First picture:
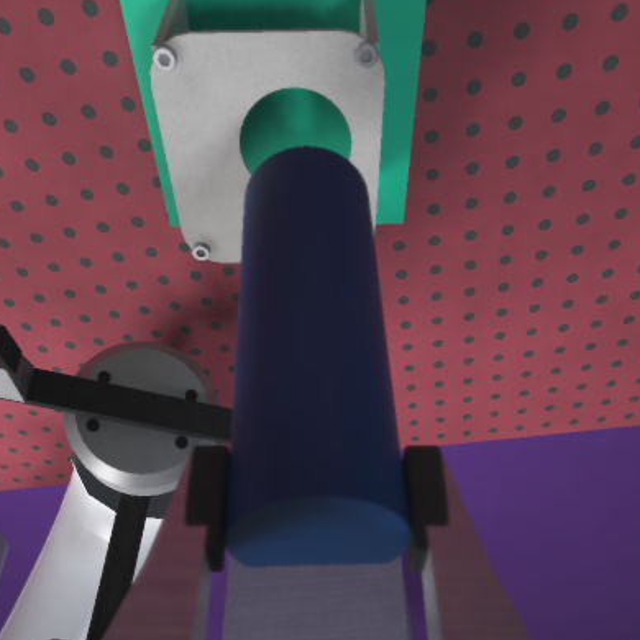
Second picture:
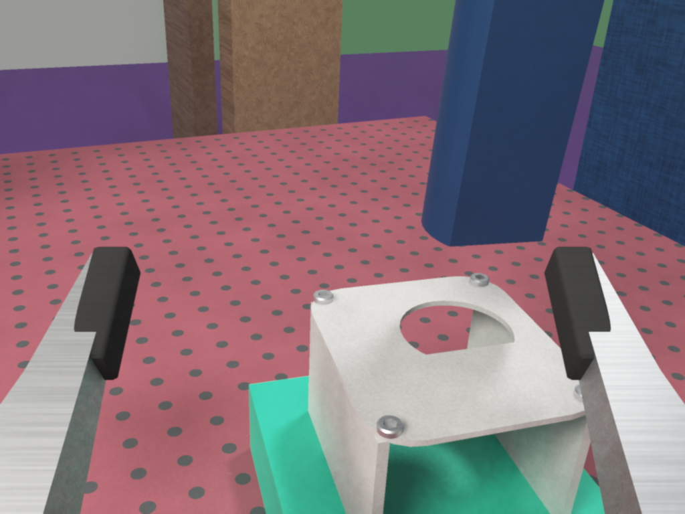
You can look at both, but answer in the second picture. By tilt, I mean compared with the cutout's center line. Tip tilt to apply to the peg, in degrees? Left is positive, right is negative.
-3°

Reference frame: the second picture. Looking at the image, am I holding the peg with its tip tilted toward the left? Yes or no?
Yes

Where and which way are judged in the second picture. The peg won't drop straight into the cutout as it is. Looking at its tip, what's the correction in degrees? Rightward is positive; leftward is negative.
+3°

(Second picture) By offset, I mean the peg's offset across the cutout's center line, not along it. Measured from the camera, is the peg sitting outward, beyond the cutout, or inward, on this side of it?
Outward

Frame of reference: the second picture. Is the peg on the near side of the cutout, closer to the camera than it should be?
No

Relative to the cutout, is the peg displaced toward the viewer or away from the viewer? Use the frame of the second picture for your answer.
Away from the viewer

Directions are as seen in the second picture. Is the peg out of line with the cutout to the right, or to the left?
right

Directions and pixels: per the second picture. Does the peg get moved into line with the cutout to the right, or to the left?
left

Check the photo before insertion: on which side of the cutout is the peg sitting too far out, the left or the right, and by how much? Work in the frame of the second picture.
The right, 2.7 mm
